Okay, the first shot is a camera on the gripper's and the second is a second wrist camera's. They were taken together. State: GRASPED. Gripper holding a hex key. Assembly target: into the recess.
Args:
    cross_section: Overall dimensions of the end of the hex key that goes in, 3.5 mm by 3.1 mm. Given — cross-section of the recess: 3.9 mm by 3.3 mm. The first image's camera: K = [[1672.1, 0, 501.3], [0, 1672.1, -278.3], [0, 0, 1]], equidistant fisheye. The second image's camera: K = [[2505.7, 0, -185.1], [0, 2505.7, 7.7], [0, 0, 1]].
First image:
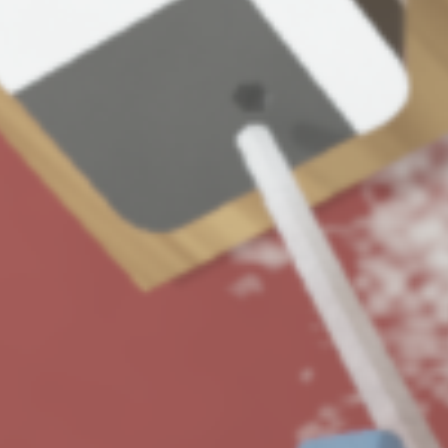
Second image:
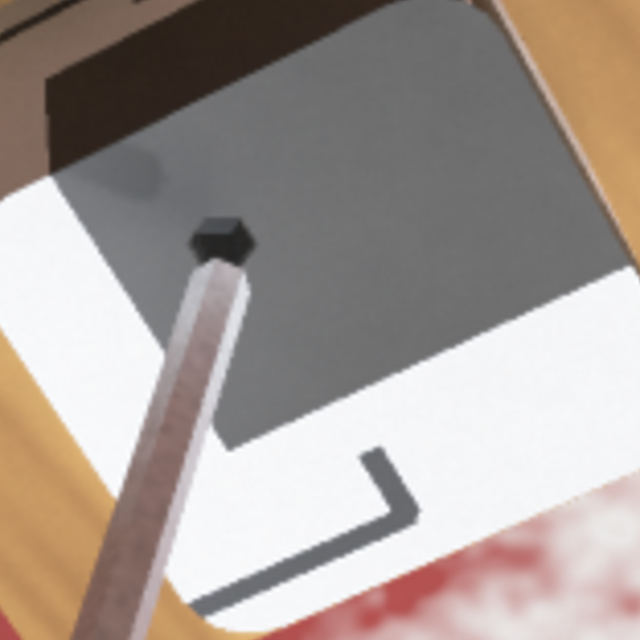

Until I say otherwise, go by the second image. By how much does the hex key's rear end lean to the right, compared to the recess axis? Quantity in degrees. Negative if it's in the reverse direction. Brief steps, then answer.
Tip at (222, 279)
20 mm back along its center line: (147, 514)
If it were straight, that would be at (257, 475)
The difference has a component of 115.8 px to the left
At about 19.25 px/mm, that's 115.8 / 19.25 = 6.0 mm
Its rear end leans asin(6.0 / 20) = 17° that way, so its tip points to the right
Answer: -17

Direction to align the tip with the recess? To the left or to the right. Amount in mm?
0.4 mm right

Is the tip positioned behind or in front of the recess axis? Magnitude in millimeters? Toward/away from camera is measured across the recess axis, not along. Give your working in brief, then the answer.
The second image: tip at (222, 279), recess at (222, 243)
The first image: tip at (254, 139), recess at (252, 99)
Let g be the gap along the axis, d the offset away from the second image's camera, and s the offset to the right in the second image
s ≈ -0.4 mm
In the second image it looks 2.1 mm out along the axis: 0.5 g + 0.87 d = 2.1
In the first image it looks 3.9 mm out along the axis: 0.55 g - 0.77 d + 0.33 s = 3.9
Solving: g = 5.9 mm, d = -1.0 mm
Answer: 1.0 mm in front

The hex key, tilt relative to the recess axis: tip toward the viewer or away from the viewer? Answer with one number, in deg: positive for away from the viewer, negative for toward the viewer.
-7

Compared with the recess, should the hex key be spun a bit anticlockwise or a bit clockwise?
anticlockwise

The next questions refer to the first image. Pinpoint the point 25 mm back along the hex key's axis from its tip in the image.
(311, 252)

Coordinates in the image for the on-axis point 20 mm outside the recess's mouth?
(236, 217)

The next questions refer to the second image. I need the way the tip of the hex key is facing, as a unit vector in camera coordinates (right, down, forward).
[0.32, -0.54, 0.78]

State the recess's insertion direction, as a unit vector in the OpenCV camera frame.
[0.06, -0.41, 0.91]

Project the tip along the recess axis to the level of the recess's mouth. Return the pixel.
(213, 230)

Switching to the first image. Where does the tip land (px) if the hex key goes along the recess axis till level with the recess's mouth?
(258, 106)
